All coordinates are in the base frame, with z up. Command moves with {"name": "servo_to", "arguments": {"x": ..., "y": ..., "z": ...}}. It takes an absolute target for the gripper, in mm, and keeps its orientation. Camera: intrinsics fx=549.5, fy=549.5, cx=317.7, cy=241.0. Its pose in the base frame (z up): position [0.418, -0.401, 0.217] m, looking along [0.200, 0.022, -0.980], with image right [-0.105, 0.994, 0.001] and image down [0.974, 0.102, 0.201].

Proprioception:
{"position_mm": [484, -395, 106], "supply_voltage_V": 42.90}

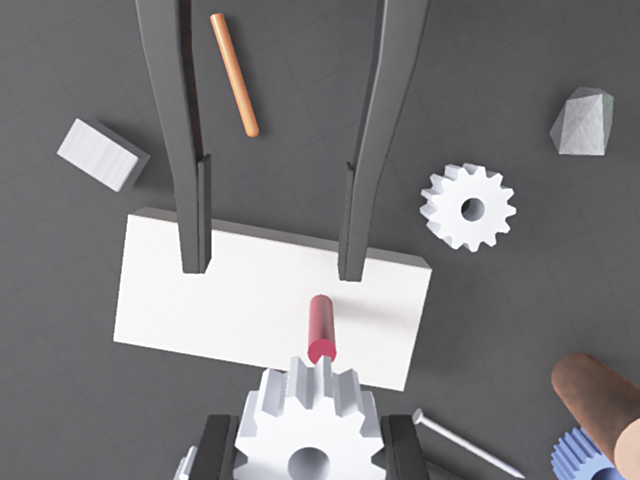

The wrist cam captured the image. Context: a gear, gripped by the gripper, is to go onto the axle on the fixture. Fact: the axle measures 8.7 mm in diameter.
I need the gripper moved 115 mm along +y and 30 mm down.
{"name": "servo_to", "arguments": {"x": 484, "y": -280, "z": 76}}
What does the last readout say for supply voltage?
42.90 V
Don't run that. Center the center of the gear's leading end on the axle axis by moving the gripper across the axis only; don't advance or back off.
{"name": "servo_to", "arguments": {"x": 481, "y": -392, "z": 106}}
